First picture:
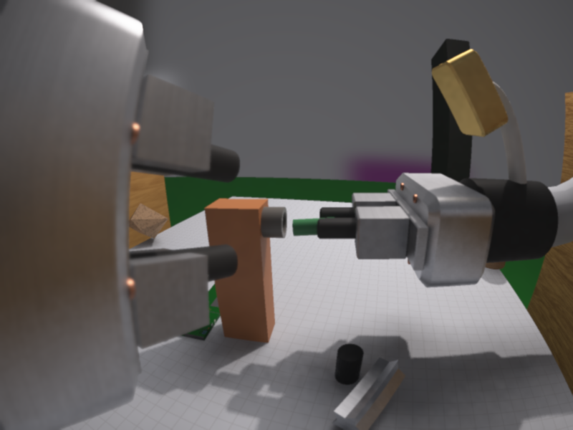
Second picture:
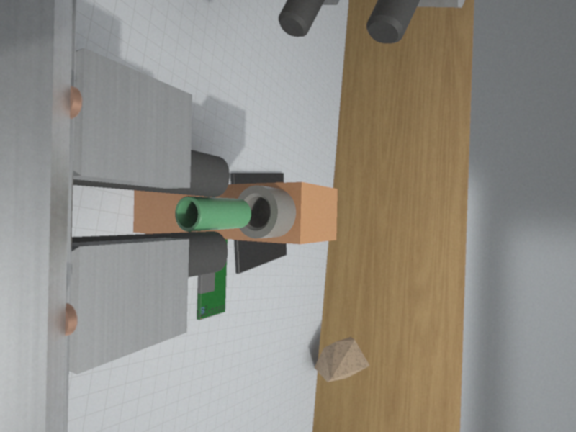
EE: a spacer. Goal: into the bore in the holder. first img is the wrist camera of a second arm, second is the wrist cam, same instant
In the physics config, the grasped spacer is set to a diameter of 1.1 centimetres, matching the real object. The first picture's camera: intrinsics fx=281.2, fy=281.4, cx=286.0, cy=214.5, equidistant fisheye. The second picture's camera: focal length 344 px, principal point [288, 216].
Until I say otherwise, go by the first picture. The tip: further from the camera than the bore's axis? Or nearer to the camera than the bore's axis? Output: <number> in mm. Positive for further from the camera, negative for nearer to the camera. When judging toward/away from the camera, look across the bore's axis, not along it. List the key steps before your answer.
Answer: The first picture: tip at [293, 227], bore at [284, 222]
The second picture: tip at [238, 213], bore at [255, 211]
Let g be the gap along the axis, d the offset away from the first picture's camera, and s the offset downward in the first picture
s ≈ 3.1 mm
In the first picture it looks 6.0 mm out along the axis: 0.98 g + 0.18 d = 6.0
In the second picture it looks 0.8 mm across the axis (down is positive): 0.95 d - 0.32 s = 0.8
Solving: g = 5.8 mm, d = 1.9 mm
Final answer: 1.9
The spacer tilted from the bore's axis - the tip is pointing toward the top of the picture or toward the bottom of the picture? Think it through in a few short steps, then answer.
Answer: Tip at [293, 227]
10 mm back along its center line: [308, 227]
If it were straight, that would be at [308, 228]
The difference has a component of 1.1 px toward the top of the picture
At about 1.54 px/mm, that's 1.1 / 1.54 = 0.7 mm
Its back end leans asin(0.7 / 10) = 4° that way, so its tip points toward the bottom of the picture
Final answer: Down
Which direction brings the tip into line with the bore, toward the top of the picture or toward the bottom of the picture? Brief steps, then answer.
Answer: Tip at [293, 227], bore at [284, 222]
Gap along the axis ≈ 5.7 mm
Pushed straight in, it lands at [285, 227]
Its miss has a component of 4.8 px toward the bottom of the picture
Scale that way ≈ 1.53 px/mm
Offset = 4.8 / 1.53 = 3.1 mm
Final answer: Up
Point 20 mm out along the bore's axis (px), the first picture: [315, 223]
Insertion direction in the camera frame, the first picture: [-0.98, -0.02, 0.17]
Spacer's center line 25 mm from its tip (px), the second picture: [191, 213]
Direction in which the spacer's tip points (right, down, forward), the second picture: [0.45, -0.01, 0.89]
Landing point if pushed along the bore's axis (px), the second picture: [248, 213]
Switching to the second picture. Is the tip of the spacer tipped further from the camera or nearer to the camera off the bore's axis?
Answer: Further
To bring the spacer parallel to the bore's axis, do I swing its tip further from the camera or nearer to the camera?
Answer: Nearer
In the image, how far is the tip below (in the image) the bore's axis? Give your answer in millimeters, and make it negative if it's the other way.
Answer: 0.7
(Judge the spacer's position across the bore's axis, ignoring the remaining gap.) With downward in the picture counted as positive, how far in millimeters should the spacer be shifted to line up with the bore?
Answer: -0.7 mm
